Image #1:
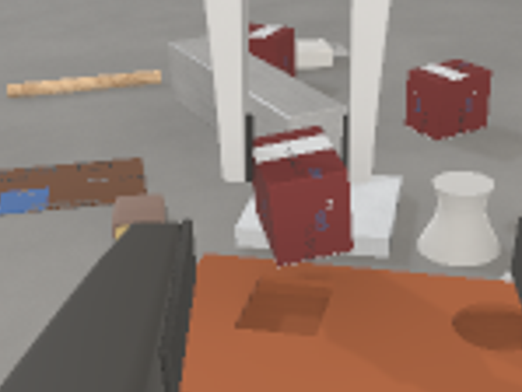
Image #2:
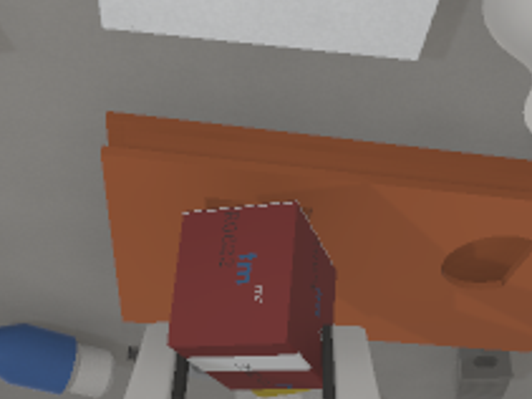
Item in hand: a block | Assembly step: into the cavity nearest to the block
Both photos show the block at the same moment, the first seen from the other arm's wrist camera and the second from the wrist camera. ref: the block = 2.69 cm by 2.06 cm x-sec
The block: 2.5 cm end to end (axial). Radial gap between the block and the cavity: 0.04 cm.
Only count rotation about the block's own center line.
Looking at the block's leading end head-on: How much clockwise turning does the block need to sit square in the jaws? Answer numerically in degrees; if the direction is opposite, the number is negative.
-19

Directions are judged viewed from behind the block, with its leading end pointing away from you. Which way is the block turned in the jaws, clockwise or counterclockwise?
counterclockwise

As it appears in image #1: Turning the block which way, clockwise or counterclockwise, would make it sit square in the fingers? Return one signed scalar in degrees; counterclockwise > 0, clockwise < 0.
-19

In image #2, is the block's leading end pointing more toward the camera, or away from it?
away
